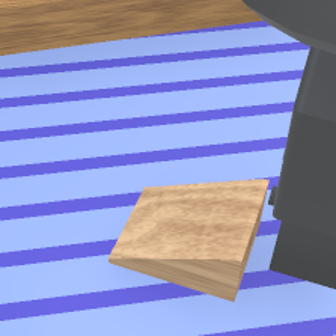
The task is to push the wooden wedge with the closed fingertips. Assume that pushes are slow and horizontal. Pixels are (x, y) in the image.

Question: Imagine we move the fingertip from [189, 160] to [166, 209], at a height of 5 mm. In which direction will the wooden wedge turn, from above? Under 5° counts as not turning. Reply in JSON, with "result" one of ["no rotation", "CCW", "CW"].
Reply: {"result": "CCW"}
